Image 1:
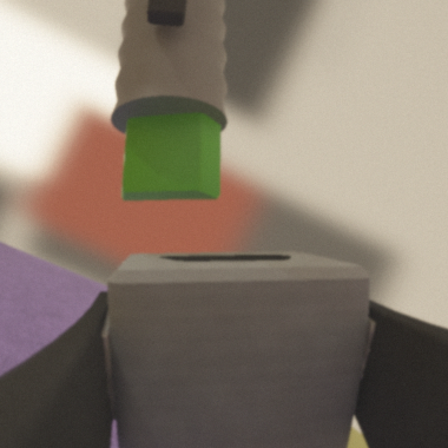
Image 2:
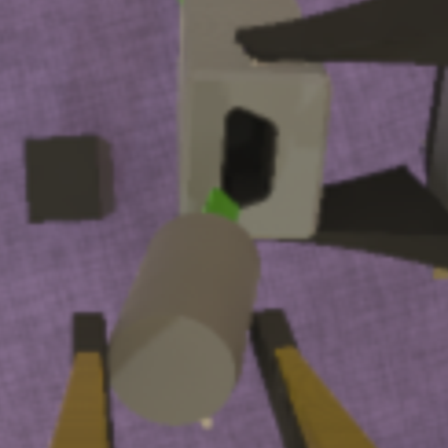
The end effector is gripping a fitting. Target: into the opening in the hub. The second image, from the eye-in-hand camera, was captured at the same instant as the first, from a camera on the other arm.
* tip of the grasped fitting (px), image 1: (165, 195)
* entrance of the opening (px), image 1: (229, 257)
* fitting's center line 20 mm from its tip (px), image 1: (169, 106)
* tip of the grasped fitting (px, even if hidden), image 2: (212, 232)
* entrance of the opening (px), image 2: (248, 161)
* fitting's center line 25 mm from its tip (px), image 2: (196, 288)
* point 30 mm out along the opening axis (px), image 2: (259, 229)
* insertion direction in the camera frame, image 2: [0.10, -0.39, 0.92]
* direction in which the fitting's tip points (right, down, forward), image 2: [0.26, -0.32, 0.91]
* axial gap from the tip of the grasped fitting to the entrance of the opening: 11.9 mm
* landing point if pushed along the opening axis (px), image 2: (210, 205)
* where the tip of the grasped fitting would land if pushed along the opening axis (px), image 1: (166, 255)
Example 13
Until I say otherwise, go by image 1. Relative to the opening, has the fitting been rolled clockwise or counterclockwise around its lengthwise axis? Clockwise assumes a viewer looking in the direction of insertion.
clockwise
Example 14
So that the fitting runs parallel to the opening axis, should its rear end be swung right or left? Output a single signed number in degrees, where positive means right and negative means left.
-3
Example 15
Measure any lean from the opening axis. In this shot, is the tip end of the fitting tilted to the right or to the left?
It's tilted to the left.
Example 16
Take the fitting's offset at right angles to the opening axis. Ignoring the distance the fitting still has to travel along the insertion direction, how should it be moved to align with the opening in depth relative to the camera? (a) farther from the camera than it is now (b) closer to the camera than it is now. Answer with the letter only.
b
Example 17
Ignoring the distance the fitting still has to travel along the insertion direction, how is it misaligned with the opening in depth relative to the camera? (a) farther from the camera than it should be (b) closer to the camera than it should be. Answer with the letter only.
a
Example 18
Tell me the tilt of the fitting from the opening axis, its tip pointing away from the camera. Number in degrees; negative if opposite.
-10
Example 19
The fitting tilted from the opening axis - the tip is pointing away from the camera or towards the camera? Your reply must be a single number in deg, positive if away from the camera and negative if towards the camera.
-10
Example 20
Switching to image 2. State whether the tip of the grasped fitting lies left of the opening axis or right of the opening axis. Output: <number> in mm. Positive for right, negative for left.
-9.6
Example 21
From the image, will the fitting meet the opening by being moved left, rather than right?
No
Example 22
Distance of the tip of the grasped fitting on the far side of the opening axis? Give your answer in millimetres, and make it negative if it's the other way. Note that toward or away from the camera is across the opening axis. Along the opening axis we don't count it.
9.9
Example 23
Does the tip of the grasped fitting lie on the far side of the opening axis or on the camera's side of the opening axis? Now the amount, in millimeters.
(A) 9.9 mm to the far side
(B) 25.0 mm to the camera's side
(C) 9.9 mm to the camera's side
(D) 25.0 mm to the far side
A
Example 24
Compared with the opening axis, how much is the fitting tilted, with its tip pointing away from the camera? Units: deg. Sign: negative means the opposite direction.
5
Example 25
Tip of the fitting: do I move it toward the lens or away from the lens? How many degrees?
Toward the lens, 5°
